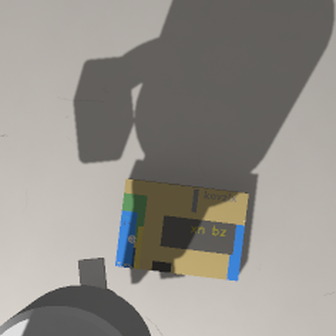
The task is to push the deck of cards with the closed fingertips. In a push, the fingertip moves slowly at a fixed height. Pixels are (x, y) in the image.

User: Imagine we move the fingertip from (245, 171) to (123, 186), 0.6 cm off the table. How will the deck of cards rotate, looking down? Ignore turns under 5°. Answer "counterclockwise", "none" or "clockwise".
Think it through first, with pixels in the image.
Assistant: In the image, it goes mostly left.
The center of mass is at (182, 228).
The push's line passes above the center of mass.
Pushing left, above the center of mass, turns it counterclockwise.
Answer: counterclockwise
